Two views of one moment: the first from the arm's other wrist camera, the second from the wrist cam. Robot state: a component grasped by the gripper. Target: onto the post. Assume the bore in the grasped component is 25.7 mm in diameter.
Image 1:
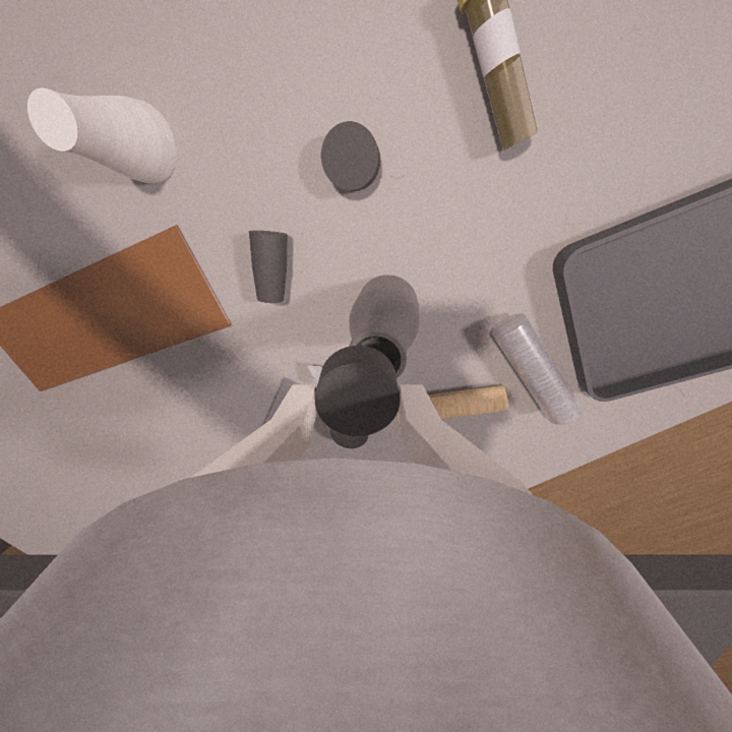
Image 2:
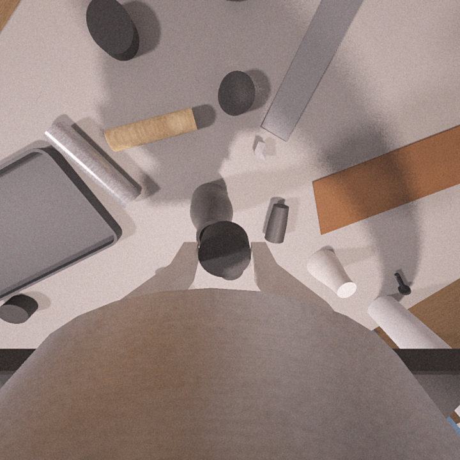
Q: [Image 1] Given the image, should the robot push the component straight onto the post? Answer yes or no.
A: No. Swing the component's back end 7° left, pivoting on its leading end. Shift the component 4.9 mm right and 4.3 mm toward the camera. Then push it straight on.
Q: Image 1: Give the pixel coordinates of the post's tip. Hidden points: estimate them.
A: (376, 359)
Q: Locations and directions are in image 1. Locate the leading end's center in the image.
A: (358, 380)
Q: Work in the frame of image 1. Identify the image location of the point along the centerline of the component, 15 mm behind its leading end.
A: (357, 401)
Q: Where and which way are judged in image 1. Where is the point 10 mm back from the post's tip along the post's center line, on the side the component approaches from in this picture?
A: (373, 370)
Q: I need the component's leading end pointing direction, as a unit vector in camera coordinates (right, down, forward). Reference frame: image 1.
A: [0.00, -0.43, 0.90]
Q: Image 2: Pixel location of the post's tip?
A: (214, 237)
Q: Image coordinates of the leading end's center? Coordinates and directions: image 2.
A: (225, 242)
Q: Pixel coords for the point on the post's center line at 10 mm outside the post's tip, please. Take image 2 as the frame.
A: (215, 245)
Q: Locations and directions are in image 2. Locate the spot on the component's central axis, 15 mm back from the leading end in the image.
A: (224, 255)
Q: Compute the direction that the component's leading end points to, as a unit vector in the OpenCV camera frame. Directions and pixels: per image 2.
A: [0.00, -0.43, 0.90]
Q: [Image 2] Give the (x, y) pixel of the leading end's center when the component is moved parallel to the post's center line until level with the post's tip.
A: (223, 233)
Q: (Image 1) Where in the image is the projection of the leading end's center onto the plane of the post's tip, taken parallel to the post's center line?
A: (362, 365)
